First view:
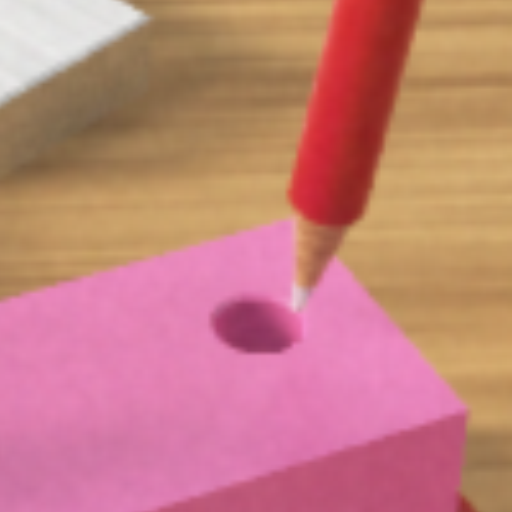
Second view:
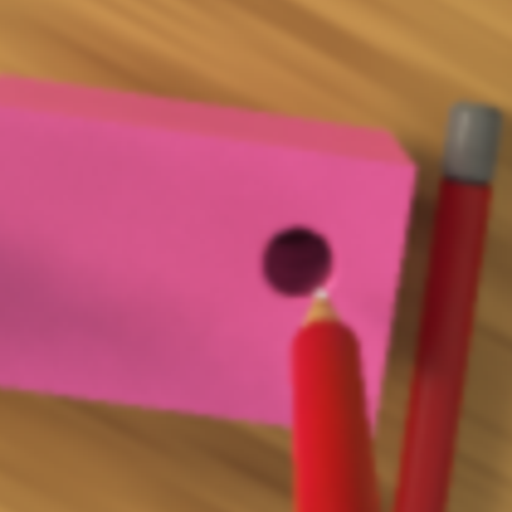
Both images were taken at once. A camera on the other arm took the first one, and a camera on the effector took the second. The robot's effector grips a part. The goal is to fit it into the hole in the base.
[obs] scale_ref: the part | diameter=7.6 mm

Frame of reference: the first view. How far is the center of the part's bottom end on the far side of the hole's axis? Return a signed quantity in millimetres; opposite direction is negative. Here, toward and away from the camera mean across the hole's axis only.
-0.6
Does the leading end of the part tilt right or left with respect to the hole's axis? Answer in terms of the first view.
Left
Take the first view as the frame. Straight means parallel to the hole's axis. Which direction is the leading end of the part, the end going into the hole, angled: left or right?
left
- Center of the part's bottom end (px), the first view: (299, 308)
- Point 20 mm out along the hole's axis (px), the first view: (270, 155)
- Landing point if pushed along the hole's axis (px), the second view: (319, 287)
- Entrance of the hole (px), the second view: (298, 263)
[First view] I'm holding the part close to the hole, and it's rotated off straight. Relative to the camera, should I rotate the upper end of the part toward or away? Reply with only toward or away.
away
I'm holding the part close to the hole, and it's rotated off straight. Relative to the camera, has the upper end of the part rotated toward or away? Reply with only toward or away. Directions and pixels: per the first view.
toward
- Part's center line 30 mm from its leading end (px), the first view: (356, 88)
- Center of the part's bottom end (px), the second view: (320, 291)
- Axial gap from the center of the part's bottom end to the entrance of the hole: 2.6 mm
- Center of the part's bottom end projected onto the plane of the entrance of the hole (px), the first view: (297, 329)
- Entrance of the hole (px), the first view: (259, 322)
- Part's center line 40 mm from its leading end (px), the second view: (334, 463)
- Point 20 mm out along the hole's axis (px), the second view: (304, 299)
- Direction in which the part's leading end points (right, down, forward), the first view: [-0.15, 0.65, 0.75]
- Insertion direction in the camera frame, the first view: [-0.04, 0.77, 0.63]
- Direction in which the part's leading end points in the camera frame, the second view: [-0.02, -0.33, 0.94]
